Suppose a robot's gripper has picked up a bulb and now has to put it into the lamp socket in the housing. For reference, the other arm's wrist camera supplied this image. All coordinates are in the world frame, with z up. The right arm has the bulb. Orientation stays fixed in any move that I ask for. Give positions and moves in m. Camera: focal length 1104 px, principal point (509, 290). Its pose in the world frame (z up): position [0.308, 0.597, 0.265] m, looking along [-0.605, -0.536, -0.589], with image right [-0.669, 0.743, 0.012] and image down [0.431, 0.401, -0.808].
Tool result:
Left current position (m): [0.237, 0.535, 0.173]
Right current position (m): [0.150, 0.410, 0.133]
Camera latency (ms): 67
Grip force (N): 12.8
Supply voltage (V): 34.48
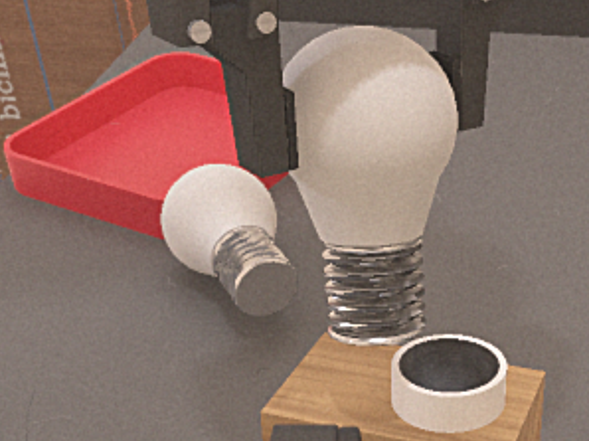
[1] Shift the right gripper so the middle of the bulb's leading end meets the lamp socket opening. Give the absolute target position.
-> [0.135, 0.421, 0.119]
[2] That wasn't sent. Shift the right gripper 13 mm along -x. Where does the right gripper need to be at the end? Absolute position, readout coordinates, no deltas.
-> [0.137, 0.410, 0.133]
